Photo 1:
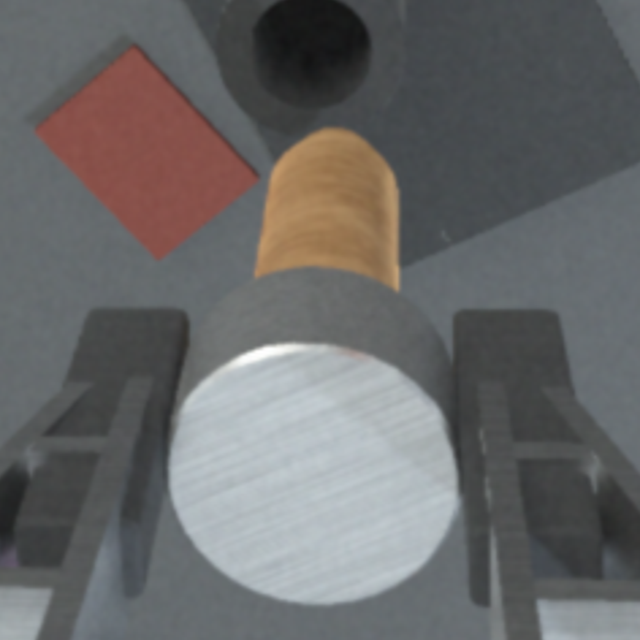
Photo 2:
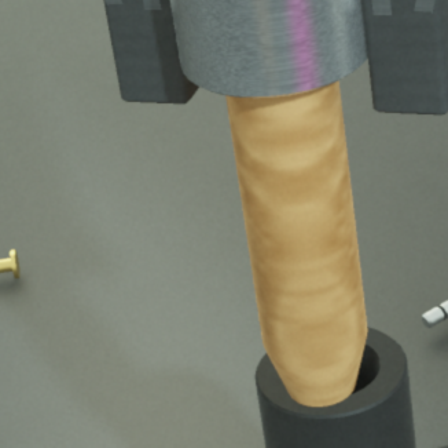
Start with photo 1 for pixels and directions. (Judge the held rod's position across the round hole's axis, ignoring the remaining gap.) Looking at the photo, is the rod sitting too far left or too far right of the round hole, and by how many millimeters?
Too far right, 4.6 mm
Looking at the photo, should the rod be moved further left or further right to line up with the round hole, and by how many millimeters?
Further left, 4.6 mm
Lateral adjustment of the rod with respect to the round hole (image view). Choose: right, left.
Left
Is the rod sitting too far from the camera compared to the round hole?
Yes
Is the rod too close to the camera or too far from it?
Too far
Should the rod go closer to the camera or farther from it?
Closer
